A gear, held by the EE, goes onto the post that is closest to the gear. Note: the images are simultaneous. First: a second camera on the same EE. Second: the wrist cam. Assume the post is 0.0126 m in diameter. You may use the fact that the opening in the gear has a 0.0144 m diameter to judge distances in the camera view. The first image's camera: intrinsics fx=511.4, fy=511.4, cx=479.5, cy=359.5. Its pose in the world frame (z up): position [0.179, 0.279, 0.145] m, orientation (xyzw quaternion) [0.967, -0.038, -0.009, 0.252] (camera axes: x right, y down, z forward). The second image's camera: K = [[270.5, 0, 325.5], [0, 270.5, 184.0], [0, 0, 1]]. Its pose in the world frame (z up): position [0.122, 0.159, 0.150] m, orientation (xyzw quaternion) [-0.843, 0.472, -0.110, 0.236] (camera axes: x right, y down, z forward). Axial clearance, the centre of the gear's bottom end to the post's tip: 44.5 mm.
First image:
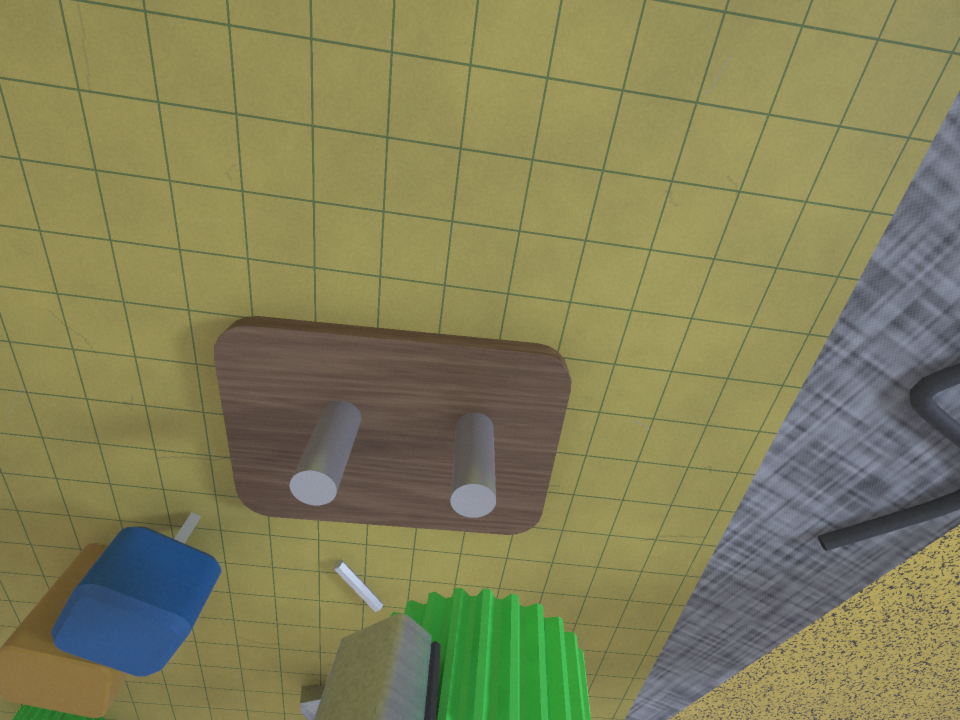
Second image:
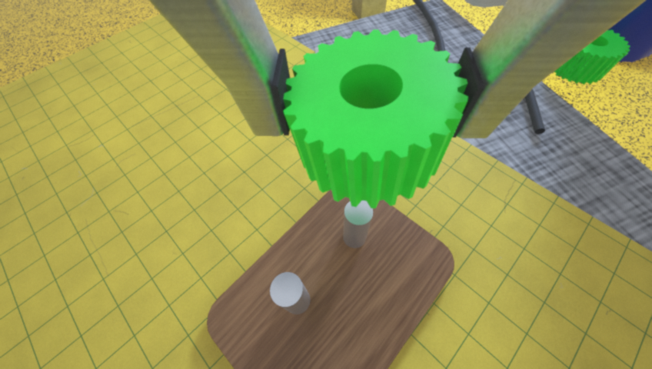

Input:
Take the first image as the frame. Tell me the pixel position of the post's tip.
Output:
(473, 501)
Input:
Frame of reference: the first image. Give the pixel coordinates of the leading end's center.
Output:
(478, 660)
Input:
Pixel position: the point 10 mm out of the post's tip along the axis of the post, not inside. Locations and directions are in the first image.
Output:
(472, 529)
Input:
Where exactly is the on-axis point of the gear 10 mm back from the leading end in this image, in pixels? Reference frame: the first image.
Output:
(474, 713)
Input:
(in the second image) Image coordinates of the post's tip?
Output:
(358, 211)
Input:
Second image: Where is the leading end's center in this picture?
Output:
(368, 145)
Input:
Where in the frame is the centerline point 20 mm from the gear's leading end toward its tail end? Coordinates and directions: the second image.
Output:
(370, 94)
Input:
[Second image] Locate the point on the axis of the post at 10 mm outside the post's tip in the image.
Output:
(360, 201)
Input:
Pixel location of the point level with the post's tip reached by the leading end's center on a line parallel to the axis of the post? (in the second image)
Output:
(358, 207)
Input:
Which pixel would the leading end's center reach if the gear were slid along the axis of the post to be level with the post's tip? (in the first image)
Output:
(478, 498)
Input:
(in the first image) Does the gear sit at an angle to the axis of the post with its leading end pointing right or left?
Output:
right
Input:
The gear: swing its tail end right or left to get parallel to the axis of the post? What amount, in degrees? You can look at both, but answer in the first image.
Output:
right, 4 deg
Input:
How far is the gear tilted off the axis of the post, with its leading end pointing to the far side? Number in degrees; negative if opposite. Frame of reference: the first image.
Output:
3
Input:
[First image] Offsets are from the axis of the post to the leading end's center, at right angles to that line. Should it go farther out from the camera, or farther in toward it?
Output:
Farther out from the camera, 0.9 mm.
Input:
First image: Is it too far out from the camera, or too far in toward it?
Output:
Too far in toward the camera, 0.9 mm.
